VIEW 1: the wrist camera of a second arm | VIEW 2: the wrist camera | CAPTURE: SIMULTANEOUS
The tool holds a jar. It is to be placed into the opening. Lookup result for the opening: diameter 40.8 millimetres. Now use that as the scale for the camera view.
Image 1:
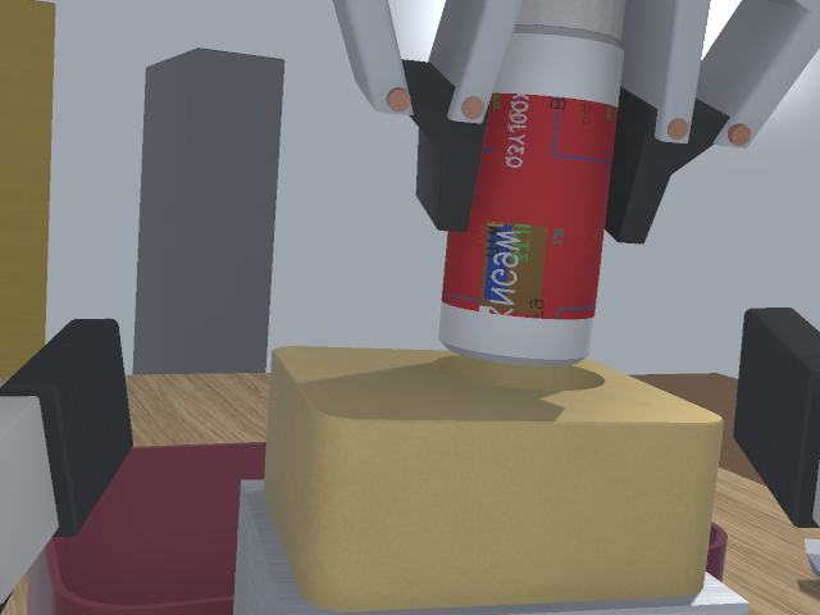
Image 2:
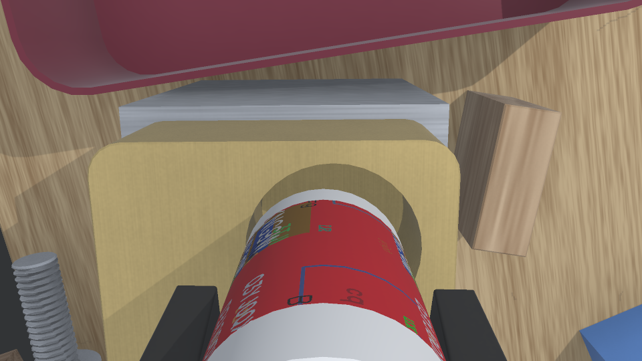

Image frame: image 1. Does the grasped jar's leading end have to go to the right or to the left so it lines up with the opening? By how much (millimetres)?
right, 1 mm
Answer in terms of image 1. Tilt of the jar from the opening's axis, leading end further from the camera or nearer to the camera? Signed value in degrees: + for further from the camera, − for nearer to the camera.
-0.1
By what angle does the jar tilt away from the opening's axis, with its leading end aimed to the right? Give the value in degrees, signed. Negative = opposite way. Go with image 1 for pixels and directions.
-0.5
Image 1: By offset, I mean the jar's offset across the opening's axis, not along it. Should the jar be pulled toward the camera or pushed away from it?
pushed
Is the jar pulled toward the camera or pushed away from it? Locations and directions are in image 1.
pulled
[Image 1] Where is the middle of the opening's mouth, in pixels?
(517, 371)
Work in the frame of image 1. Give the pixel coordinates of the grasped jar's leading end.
(512, 352)
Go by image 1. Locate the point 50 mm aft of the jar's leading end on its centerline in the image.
(535, 135)
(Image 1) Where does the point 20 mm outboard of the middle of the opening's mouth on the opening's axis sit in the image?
(525, 287)
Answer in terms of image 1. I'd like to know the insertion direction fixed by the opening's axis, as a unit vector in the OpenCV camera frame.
[-0.08, 0.99, 0.13]
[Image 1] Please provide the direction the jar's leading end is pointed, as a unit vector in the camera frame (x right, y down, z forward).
[-0.09, 0.99, 0.13]
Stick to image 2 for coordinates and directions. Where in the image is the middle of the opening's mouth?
(333, 249)
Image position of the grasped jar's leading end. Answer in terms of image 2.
(323, 262)
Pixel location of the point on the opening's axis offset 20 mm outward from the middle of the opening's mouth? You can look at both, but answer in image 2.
(334, 285)
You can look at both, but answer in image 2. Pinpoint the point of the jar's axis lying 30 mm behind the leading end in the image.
(323, 327)
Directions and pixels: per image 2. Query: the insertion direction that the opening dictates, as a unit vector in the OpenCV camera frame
[0.01, -0.24, 0.97]
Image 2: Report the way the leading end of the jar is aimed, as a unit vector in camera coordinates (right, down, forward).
[0.00, -0.24, 0.97]
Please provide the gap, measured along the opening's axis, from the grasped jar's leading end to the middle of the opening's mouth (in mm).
5 mm
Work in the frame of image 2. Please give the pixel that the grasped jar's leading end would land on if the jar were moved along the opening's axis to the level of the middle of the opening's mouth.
(323, 255)
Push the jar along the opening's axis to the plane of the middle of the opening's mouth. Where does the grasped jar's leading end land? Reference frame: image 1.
(511, 372)
